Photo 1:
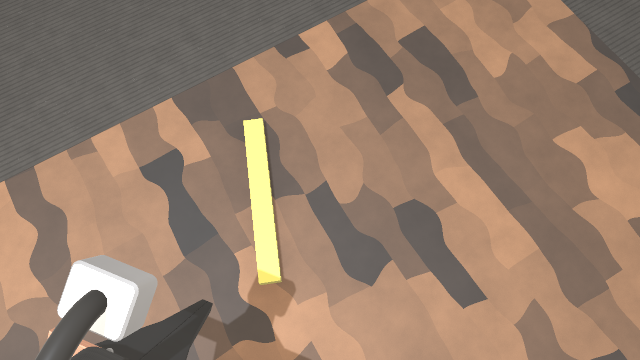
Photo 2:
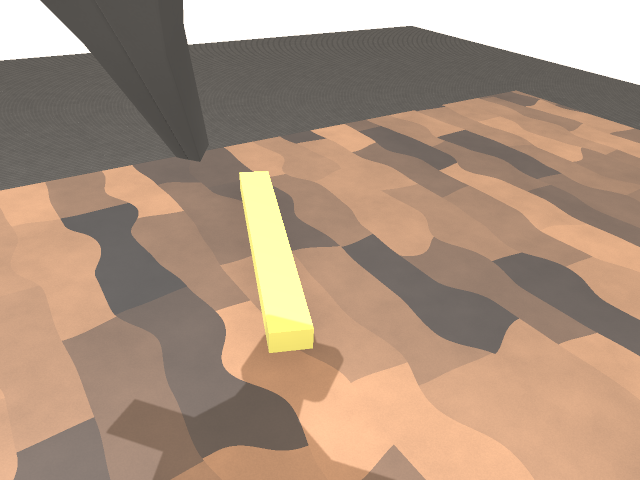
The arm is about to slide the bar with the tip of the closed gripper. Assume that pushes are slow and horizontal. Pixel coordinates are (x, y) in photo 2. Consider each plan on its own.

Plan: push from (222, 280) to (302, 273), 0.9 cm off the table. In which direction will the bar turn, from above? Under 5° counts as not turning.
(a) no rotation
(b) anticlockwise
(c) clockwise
b

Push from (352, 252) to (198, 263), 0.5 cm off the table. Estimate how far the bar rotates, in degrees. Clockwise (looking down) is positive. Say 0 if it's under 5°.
36

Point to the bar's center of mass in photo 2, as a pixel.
(268, 241)

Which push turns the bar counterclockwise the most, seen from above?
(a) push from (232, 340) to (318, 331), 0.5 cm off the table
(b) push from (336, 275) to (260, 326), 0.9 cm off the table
(a)

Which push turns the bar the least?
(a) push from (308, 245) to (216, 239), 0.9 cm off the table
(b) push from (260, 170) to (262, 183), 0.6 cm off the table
(b)

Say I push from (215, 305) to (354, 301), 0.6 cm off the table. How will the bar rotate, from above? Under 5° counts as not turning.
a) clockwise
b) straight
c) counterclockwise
c

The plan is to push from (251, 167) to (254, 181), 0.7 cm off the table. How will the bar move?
It slides along with almost no turn.

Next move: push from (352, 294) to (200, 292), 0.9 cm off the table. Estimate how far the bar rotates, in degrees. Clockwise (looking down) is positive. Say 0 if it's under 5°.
32
